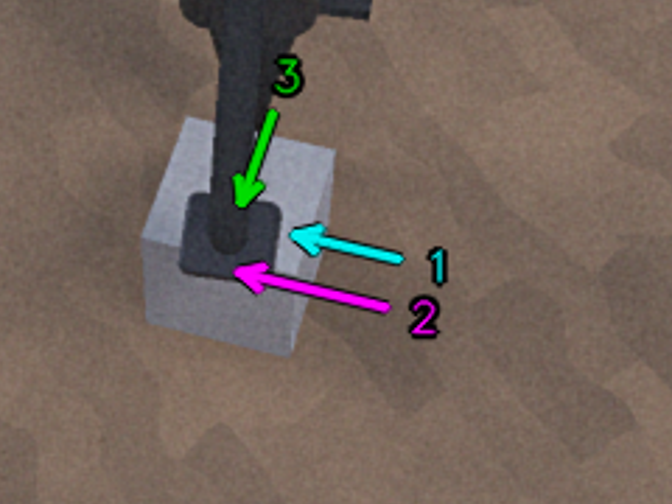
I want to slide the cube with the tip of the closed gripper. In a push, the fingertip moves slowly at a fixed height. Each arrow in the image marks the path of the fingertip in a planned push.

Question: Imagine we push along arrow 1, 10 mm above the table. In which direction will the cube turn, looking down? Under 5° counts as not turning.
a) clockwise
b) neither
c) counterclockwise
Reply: c
